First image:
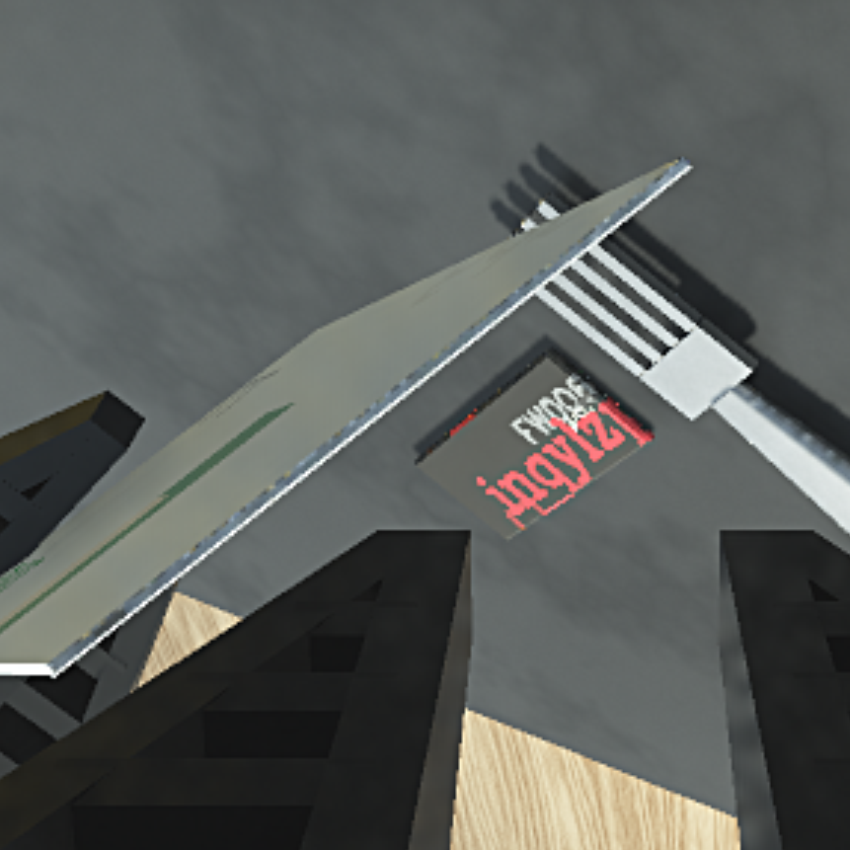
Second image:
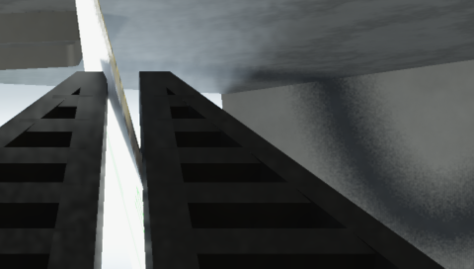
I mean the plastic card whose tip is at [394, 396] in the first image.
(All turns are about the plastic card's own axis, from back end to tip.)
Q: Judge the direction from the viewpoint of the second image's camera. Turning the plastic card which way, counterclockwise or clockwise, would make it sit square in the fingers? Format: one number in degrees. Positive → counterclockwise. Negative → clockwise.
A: -15

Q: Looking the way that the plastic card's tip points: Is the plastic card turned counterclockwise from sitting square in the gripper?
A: yes

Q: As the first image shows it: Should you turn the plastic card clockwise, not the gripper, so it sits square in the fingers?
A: no
